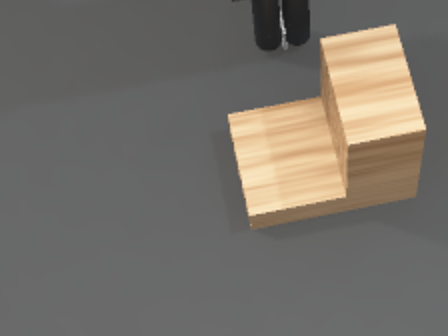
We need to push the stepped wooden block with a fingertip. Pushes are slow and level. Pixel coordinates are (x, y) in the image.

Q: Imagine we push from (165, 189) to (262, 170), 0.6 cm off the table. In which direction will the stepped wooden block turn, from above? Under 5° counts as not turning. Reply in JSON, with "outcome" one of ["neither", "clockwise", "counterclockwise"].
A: {"outcome": "neither"}
